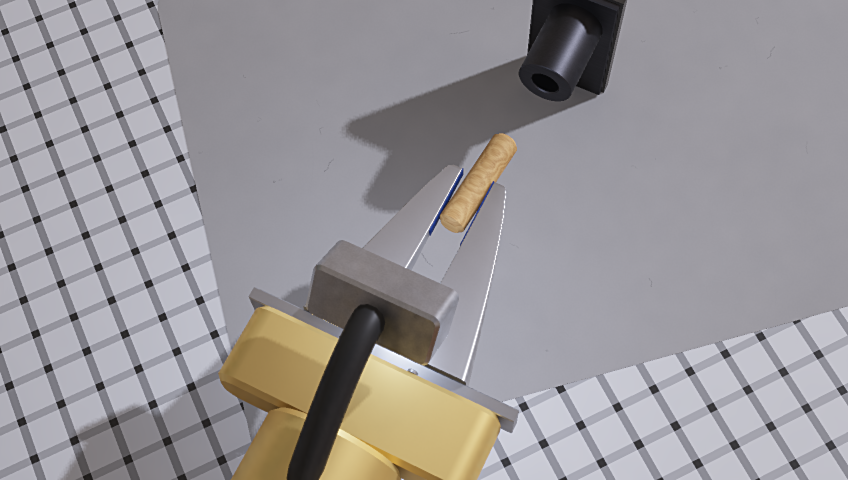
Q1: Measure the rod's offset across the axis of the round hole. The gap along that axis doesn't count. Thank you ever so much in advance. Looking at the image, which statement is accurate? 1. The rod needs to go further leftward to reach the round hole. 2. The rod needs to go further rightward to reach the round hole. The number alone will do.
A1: 2
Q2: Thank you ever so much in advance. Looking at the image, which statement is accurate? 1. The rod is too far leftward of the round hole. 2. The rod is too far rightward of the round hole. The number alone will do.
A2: 1
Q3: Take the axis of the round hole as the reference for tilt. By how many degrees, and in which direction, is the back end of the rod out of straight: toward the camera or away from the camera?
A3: 2°, away from the camera
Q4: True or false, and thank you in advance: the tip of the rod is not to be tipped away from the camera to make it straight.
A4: False
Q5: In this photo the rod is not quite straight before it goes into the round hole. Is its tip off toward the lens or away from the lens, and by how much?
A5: Toward the lens, 2°
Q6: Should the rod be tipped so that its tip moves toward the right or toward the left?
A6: Its tip should move toward the left.
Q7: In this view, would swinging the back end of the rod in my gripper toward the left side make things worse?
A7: Yes
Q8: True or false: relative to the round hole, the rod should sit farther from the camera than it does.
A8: True
